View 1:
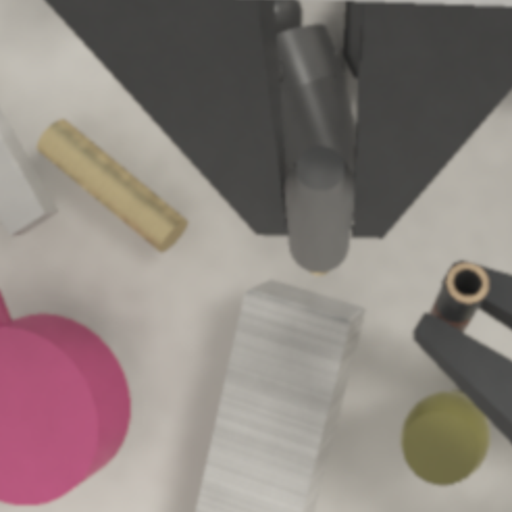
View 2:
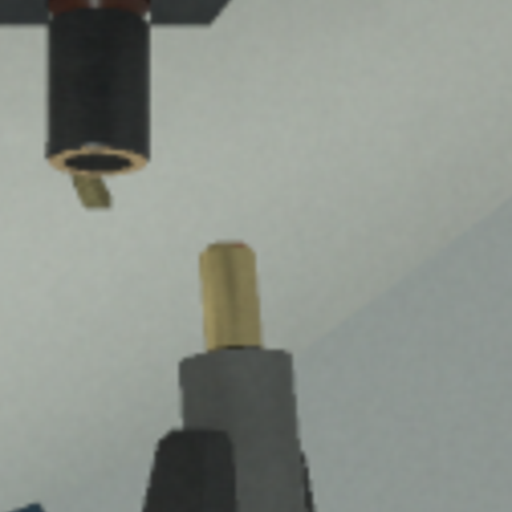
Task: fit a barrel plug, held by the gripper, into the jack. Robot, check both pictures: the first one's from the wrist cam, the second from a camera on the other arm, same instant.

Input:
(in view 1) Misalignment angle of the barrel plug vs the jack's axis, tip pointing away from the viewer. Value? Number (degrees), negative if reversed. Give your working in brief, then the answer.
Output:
Tip at (318, 263)
30 mm back along its center line: (319, 204)
If it were straight, that would be at (324, 194)
The difference has a component of 10.7 px toward the viewer
At about 5.74 px/mm, that's 10.7 / 5.74 = 1.9 mm
Its tail end leans asin(1.9 / 30) = 4° that way, so its tip points away from the viewer
=> 4
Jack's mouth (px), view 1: (467, 282)
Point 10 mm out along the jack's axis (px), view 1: (477, 263)
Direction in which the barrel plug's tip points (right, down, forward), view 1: [-0.06, 0.29, 0.96]
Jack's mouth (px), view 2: (97, 162)
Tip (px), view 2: (226, 246)
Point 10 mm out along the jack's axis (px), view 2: (97, 281)
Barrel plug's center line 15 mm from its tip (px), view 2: (238, 401)
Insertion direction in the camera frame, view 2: [0.00, -0.96, 0.30]
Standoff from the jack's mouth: 0.8 mm
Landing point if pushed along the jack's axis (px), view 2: (226, 238)
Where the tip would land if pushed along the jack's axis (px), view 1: (318, 264)
